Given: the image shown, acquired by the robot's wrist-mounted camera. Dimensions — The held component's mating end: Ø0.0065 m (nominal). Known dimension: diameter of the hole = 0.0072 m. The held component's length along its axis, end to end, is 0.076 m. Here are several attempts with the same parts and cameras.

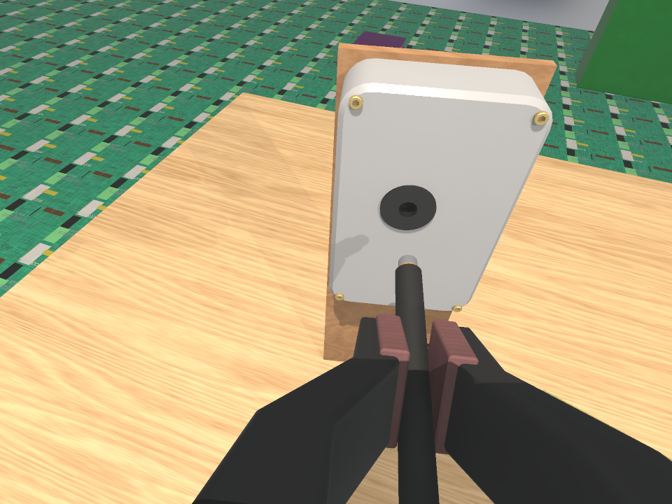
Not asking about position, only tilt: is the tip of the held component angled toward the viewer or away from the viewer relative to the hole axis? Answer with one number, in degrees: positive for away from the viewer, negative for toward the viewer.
0
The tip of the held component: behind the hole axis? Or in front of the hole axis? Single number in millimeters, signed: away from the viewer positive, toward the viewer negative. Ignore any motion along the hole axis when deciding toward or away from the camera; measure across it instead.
4.5

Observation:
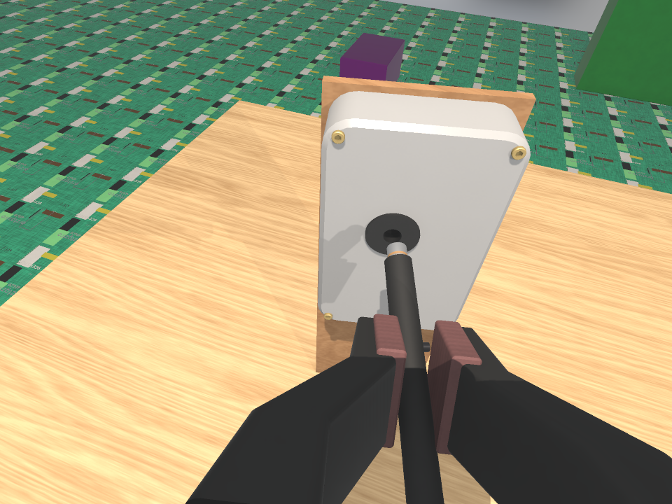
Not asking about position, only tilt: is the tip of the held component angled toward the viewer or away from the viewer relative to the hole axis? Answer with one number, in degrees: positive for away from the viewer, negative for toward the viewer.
-13
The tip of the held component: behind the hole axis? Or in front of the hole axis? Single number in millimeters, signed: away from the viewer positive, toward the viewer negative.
-12.3

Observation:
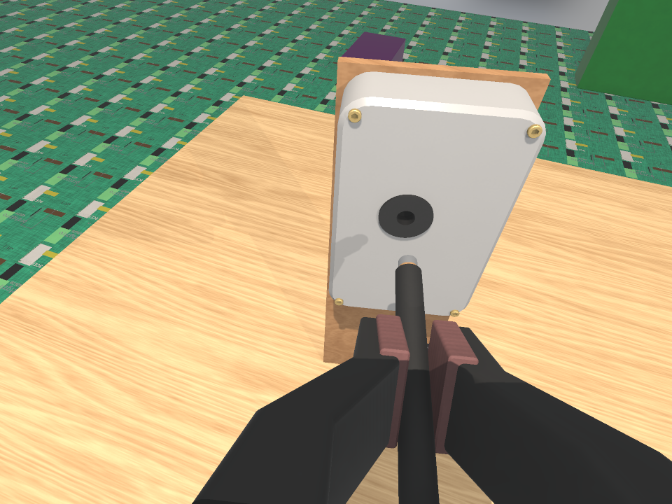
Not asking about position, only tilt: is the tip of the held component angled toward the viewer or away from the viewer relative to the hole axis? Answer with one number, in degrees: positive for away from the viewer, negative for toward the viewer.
0
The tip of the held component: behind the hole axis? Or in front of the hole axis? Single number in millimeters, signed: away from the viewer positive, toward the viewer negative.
0.0

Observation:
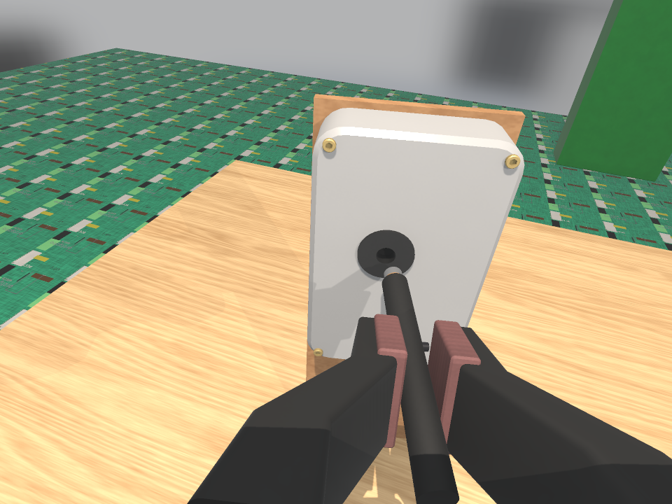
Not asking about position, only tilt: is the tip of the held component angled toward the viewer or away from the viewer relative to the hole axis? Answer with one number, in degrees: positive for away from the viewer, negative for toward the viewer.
0
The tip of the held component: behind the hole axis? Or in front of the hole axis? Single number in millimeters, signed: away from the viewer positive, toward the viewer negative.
3.6

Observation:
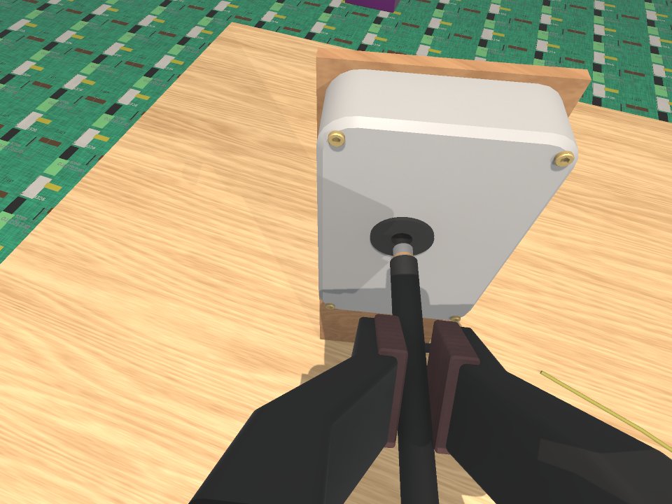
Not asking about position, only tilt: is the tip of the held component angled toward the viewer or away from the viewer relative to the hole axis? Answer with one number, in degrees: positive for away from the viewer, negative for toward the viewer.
-1
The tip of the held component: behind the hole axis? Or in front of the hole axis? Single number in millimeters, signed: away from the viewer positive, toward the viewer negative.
2.0

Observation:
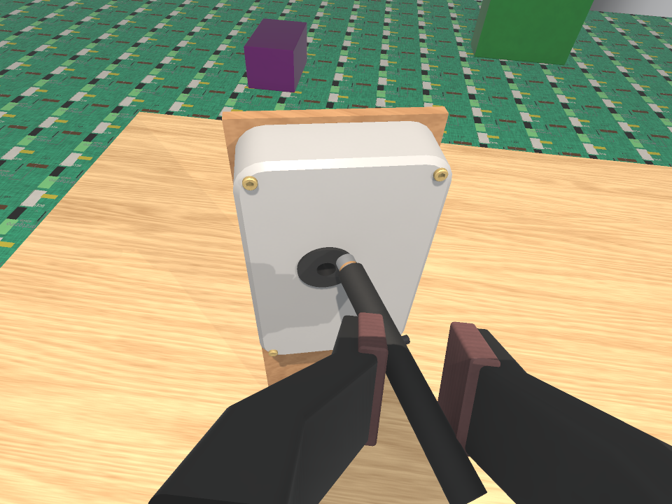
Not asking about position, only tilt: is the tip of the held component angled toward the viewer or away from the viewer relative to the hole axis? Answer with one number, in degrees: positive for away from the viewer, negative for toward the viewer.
-4
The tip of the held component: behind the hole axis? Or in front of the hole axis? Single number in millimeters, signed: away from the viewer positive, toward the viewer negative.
-8.9

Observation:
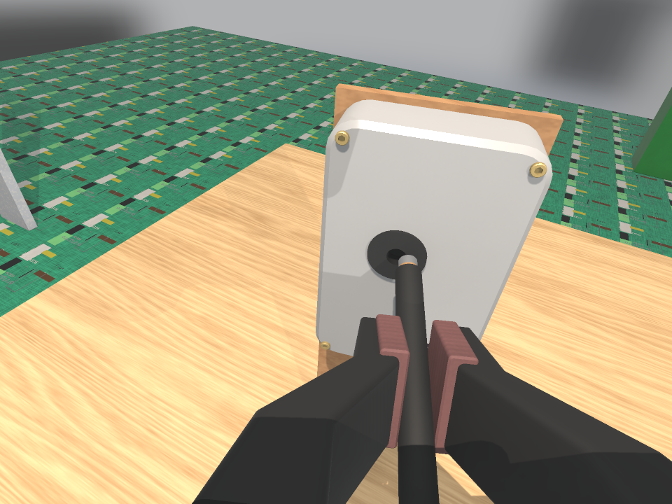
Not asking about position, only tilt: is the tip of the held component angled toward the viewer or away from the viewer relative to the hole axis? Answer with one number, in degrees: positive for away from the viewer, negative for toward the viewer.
-8
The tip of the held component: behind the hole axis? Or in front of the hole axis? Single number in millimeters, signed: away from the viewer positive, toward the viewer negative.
-0.4

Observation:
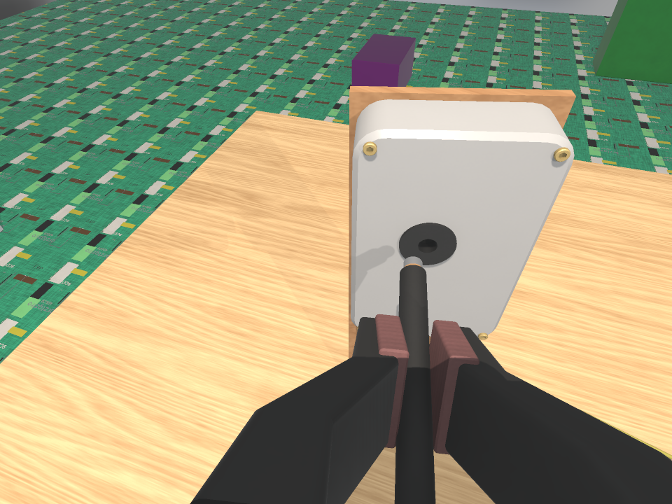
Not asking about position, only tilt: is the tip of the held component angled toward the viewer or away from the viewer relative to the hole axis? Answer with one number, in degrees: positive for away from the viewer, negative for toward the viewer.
1
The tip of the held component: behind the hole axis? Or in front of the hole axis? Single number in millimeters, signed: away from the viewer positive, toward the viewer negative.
-3.8
